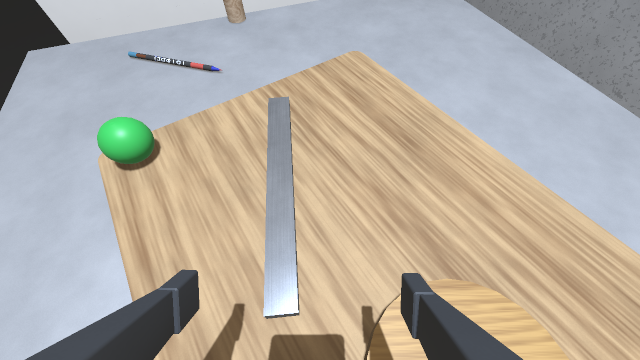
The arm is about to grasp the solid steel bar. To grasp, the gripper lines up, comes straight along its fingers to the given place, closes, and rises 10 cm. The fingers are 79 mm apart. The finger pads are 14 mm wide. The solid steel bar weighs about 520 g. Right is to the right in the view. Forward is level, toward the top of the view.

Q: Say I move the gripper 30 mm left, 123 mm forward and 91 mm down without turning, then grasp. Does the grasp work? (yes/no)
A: yes
